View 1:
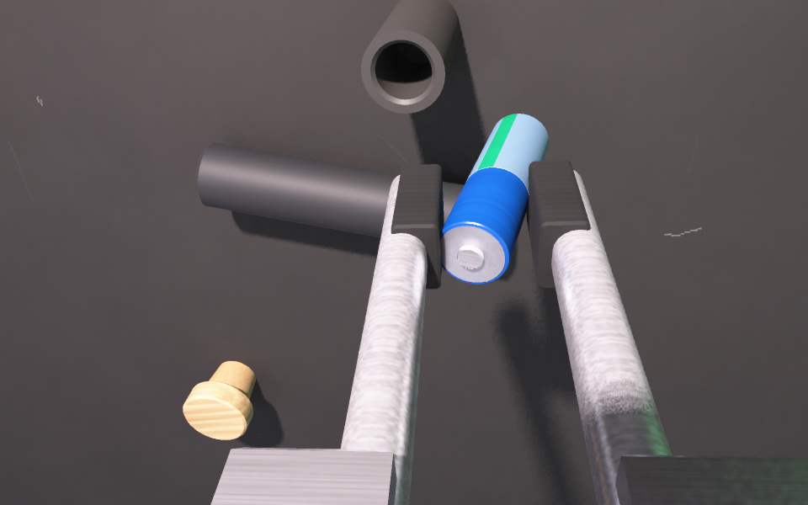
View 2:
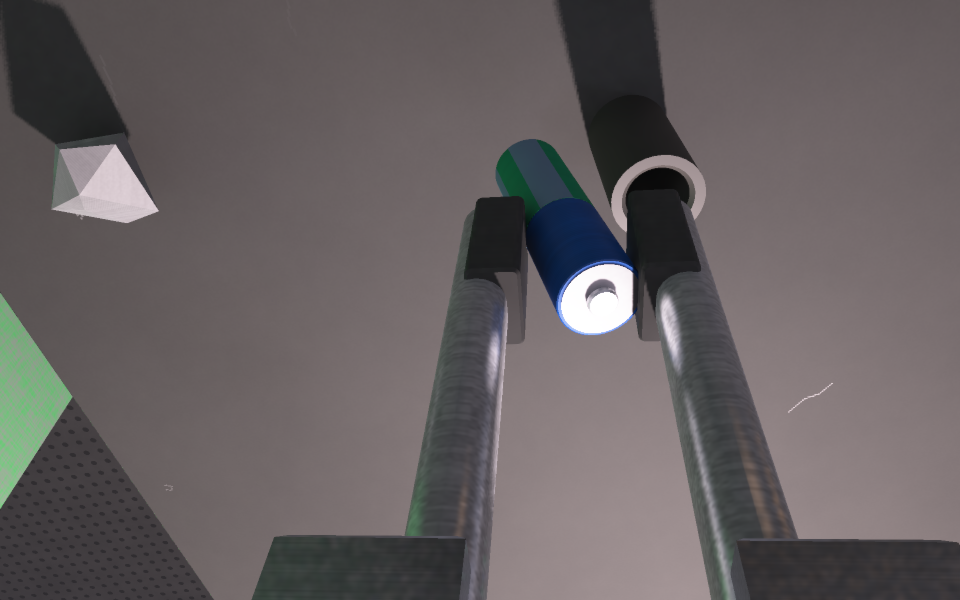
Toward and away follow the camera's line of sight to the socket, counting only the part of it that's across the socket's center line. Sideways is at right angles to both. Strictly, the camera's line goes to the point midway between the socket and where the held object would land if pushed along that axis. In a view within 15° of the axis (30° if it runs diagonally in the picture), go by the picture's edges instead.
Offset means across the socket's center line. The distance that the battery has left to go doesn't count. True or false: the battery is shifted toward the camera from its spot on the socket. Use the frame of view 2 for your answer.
True
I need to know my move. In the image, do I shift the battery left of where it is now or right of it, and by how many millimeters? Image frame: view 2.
Right of it, 25.0 mm
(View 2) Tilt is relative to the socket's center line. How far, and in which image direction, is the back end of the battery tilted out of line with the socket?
9° to the right
